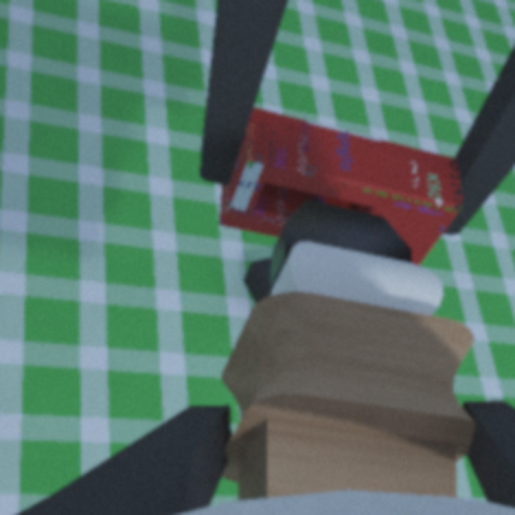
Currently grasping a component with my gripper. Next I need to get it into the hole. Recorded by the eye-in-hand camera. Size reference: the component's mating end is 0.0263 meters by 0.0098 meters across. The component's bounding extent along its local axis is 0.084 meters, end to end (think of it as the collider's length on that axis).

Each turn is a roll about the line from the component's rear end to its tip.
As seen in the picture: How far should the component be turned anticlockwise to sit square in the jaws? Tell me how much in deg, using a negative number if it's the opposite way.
20
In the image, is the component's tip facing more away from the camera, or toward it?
Away
